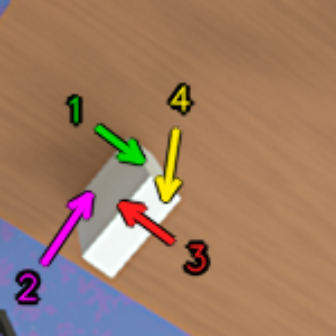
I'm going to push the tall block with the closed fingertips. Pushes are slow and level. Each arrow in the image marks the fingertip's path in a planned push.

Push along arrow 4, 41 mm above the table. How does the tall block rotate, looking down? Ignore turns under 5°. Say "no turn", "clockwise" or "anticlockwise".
clockwise
